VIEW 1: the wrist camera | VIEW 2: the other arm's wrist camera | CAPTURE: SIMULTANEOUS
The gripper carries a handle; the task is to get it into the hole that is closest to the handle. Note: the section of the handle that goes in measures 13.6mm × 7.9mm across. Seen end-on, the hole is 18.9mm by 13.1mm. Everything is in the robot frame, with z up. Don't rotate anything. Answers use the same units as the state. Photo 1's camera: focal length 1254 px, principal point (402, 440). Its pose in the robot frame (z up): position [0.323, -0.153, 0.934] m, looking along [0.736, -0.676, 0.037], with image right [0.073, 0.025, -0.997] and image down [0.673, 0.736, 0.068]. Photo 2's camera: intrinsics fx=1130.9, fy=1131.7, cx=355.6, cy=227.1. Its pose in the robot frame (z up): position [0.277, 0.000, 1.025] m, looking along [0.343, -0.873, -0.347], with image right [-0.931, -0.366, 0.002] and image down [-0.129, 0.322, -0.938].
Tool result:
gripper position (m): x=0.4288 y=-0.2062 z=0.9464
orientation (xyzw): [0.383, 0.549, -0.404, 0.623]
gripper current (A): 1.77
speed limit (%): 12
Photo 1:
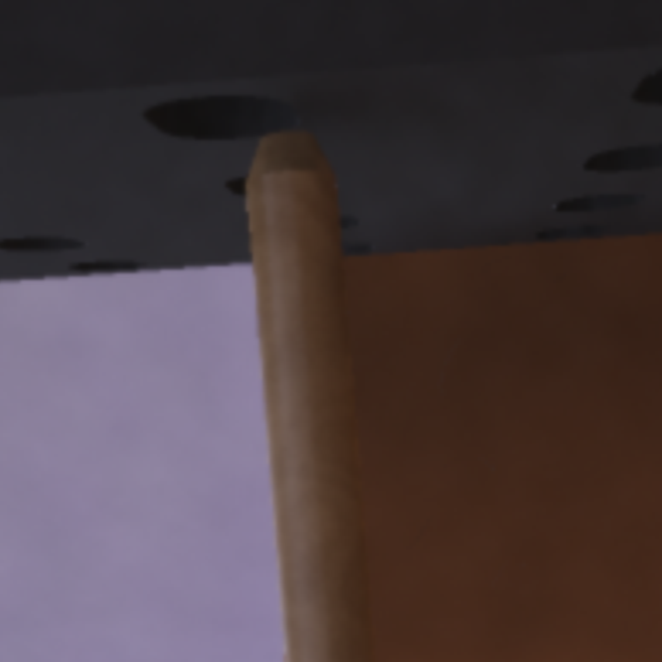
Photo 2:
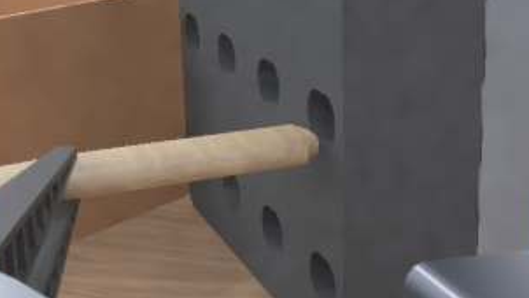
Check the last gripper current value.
1.77 A
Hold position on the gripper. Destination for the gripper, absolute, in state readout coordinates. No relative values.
x=0.4288 y=-0.2062 z=0.9464
